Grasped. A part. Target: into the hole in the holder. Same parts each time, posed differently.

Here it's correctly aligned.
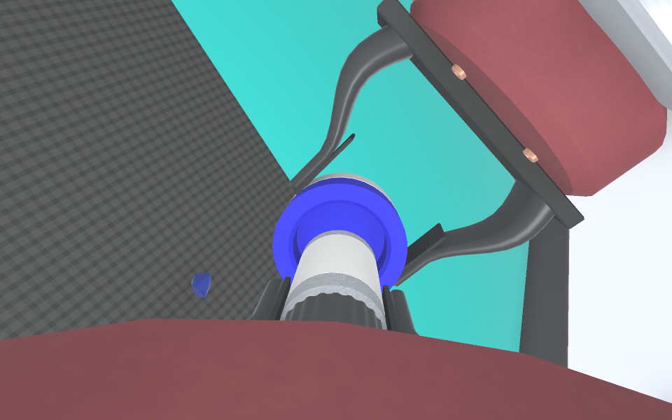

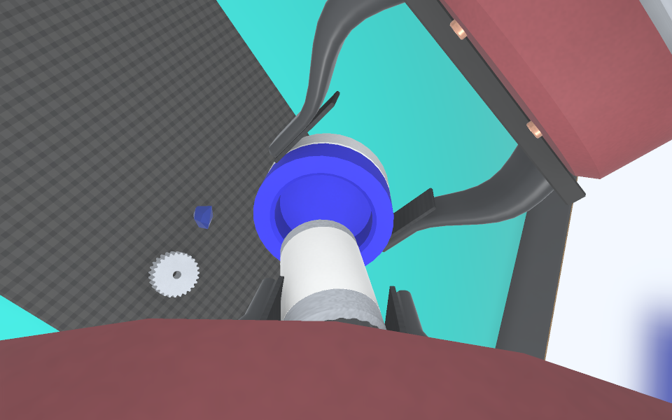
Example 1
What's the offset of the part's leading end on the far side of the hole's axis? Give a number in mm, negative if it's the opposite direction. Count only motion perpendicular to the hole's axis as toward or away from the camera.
2.7
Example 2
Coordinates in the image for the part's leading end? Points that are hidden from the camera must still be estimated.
(318, 248)
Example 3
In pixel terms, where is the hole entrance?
(322, 222)
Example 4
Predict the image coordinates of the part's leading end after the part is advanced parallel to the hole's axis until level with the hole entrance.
(322, 228)
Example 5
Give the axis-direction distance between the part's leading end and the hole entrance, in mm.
11.9

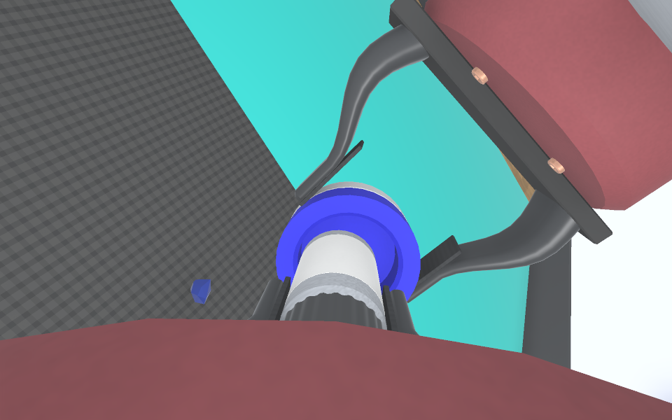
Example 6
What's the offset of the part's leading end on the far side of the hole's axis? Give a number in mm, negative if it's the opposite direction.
-1.8
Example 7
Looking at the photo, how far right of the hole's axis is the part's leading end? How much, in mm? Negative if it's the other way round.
-3.1
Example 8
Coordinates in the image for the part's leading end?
(338, 263)
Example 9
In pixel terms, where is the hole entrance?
(347, 265)
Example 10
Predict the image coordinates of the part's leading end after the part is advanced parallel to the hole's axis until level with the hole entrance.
(338, 260)
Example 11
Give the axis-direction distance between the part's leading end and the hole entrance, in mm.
2.5

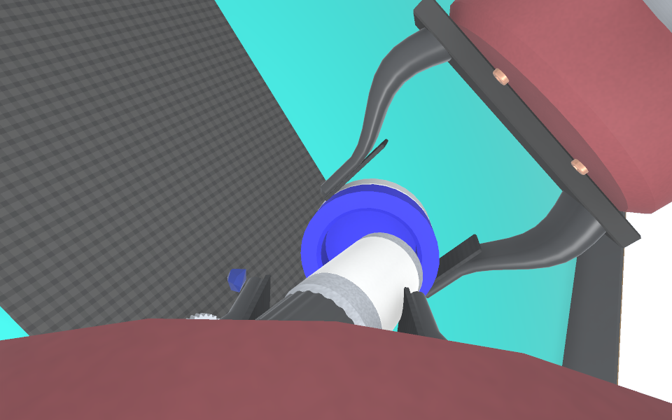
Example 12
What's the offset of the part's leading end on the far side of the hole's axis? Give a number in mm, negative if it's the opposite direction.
-2.6
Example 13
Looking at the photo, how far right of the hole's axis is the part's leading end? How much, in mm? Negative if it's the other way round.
6.6
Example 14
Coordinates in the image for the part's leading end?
(387, 266)
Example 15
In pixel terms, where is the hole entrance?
(368, 258)
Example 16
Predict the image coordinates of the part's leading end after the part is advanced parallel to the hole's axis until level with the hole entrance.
(387, 253)
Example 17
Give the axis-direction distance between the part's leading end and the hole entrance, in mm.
10.6
